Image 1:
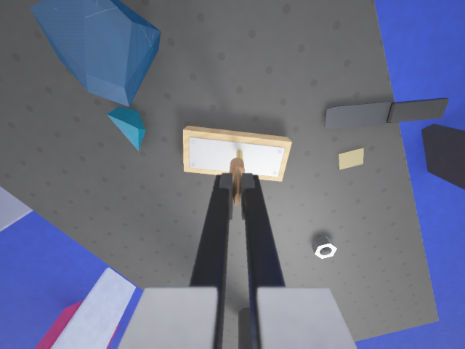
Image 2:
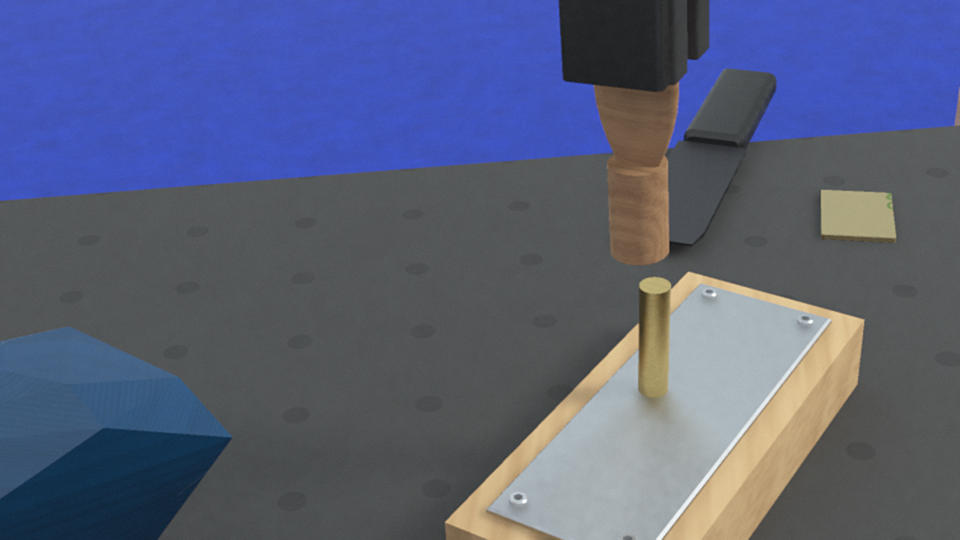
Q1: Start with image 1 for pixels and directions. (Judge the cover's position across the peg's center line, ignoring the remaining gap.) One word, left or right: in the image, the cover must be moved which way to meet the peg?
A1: right

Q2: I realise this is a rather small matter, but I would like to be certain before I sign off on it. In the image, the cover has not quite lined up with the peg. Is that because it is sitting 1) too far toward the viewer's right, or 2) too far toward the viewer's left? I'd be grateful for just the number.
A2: 2

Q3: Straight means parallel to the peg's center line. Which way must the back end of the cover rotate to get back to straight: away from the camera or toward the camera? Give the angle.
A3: Away from the camera, 2°

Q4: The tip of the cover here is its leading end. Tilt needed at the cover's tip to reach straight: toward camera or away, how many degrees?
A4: Toward, 2°

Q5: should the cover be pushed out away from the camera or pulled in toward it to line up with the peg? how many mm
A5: pushed out away from the camera, 3.1 mm
